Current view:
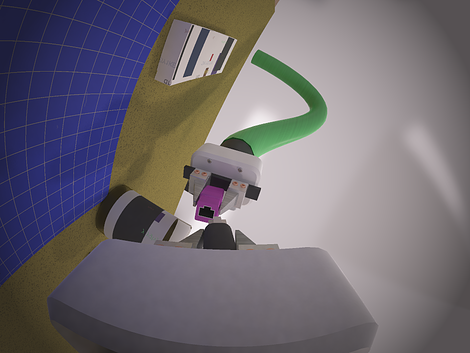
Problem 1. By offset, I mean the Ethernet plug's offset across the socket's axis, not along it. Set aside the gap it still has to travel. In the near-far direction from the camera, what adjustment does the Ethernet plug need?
Move it farther from the camera.

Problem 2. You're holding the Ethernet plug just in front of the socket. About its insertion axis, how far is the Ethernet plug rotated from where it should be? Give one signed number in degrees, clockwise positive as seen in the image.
-12°

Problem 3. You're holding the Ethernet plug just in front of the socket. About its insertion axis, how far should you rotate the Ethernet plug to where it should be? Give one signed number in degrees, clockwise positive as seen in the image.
+12°

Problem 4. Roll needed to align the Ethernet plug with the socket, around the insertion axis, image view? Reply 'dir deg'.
cw 12

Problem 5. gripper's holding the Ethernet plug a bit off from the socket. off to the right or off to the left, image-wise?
to the right

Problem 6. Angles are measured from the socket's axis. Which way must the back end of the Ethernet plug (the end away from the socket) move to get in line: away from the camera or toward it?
Away from the camera

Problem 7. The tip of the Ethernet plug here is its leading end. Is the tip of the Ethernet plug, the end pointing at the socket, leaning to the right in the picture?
No

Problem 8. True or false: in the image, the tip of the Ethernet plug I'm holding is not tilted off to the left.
False
